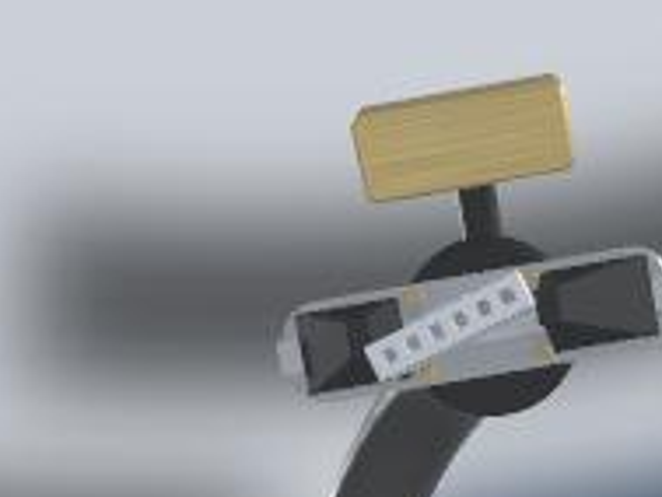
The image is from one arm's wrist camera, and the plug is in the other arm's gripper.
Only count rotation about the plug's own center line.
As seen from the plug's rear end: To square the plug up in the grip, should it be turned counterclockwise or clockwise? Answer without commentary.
Counterclockwise
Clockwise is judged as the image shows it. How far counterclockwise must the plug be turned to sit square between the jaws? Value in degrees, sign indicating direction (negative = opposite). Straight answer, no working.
-17
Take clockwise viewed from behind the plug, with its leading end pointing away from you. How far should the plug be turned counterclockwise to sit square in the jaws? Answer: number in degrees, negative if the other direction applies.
17
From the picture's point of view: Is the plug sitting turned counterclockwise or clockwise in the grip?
Counterclockwise
